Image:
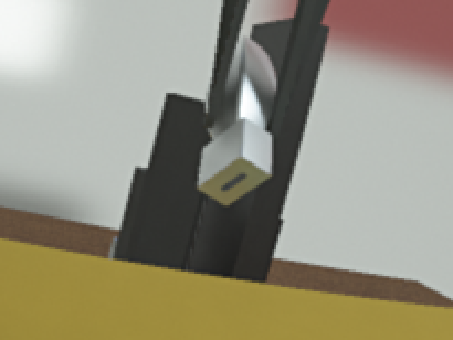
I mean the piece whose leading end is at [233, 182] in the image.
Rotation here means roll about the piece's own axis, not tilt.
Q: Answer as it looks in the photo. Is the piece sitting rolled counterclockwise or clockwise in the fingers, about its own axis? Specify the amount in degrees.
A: clockwise, 25 degrees
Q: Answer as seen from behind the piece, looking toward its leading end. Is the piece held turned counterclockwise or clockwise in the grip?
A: counterclockwise
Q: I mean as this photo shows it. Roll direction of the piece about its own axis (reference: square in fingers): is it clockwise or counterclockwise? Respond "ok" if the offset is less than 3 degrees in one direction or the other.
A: clockwise
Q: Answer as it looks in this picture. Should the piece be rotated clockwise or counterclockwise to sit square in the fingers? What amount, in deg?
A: counterclockwise, 25 degrees
